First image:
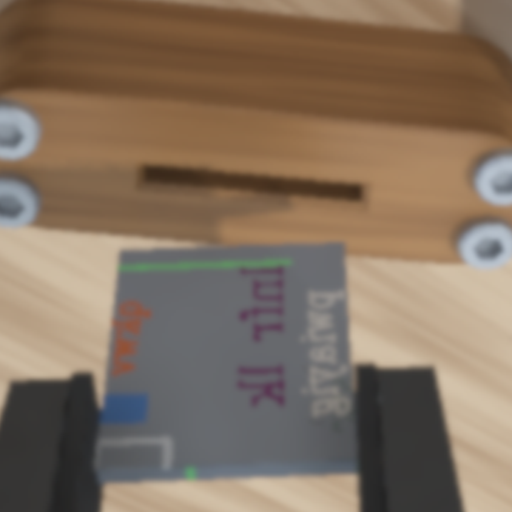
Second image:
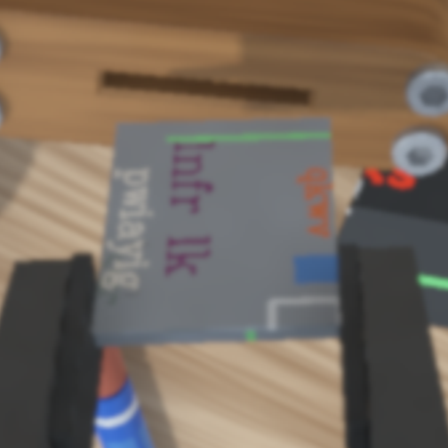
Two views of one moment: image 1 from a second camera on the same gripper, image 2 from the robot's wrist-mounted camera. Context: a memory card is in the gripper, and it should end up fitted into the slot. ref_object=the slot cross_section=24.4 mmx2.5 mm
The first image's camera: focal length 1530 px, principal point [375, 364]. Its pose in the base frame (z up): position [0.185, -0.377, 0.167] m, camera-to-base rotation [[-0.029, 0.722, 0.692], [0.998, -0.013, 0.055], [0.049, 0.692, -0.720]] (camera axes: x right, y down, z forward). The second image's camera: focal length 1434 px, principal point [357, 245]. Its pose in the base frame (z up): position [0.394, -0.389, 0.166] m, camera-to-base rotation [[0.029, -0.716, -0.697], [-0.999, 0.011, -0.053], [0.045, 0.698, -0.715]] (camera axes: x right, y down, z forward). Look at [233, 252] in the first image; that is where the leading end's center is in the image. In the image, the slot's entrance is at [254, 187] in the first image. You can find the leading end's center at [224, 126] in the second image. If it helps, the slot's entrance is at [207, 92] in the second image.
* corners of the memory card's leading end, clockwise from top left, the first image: [119, 248], [344, 240], [345, 255], [121, 263]
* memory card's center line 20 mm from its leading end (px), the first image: [229, 382]
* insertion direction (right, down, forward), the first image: [-0.05, -0.69, 0.72]
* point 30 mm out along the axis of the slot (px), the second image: [198, 272]
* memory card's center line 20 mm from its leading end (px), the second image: [219, 250]
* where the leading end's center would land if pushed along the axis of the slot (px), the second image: [225, 78]
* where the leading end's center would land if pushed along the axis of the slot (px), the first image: [234, 201]
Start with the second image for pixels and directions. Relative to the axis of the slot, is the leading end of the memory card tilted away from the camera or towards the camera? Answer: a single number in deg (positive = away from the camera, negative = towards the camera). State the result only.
0
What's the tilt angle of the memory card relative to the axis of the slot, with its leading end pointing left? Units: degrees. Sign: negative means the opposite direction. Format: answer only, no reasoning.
0
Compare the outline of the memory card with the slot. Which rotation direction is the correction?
Clockwise
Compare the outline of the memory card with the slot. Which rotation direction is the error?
Counterclockwise
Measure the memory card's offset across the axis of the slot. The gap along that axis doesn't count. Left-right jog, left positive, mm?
2 mm
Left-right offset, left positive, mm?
-2 mm
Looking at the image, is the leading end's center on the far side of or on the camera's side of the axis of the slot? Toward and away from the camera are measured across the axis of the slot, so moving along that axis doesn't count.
camera's side
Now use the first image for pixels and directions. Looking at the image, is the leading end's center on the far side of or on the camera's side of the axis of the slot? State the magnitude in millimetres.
2 mm to the far side
